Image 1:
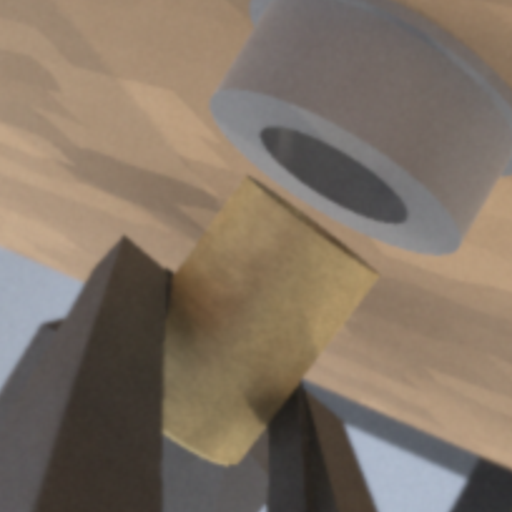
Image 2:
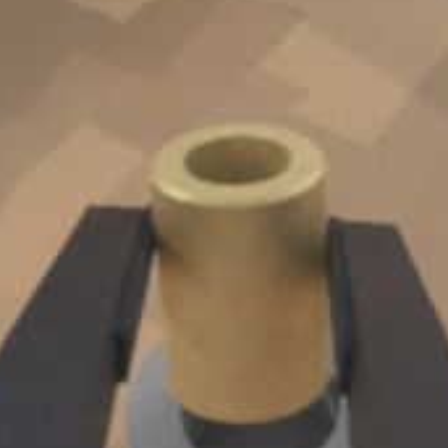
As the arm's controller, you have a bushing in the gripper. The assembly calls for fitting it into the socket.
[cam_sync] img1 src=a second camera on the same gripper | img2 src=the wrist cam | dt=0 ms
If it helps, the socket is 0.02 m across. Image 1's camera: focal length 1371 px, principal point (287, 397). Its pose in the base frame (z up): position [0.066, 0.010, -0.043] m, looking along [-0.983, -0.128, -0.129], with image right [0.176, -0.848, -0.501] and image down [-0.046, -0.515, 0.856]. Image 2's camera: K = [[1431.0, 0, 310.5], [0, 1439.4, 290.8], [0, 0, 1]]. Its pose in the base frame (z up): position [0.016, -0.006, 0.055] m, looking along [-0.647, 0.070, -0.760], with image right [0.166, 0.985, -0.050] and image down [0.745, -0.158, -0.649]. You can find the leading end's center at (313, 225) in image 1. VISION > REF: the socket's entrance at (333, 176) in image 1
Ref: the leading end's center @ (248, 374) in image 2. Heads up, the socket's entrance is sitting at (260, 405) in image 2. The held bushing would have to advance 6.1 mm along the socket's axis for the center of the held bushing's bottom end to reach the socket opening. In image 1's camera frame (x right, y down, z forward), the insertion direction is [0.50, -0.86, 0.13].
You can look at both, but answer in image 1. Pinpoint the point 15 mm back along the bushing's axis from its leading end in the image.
(238, 327)

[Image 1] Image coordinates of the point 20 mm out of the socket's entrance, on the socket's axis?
(247, 321)

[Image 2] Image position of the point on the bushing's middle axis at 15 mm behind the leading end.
(242, 266)

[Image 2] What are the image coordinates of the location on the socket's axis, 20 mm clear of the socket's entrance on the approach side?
(246, 301)

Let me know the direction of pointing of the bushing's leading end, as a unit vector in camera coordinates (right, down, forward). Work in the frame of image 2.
[0.02, 0.85, 0.52]

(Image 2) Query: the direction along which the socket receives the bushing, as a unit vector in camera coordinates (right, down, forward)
[0.05, 0.65, 0.76]

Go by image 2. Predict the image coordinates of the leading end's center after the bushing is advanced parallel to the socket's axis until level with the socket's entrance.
(252, 404)

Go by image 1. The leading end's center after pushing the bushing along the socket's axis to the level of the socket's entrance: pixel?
(339, 181)

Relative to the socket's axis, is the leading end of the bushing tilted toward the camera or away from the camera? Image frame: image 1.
toward

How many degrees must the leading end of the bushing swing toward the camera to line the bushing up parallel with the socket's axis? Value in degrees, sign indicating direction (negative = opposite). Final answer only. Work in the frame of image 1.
-17

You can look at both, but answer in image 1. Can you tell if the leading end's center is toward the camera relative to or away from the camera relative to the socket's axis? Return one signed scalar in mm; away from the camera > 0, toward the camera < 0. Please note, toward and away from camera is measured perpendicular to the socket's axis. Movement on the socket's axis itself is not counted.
0

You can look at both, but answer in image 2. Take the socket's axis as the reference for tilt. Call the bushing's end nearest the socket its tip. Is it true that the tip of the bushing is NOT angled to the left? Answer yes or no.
no

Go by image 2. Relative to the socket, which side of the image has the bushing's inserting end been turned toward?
Left

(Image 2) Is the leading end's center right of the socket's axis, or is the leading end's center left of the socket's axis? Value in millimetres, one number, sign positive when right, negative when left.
-1
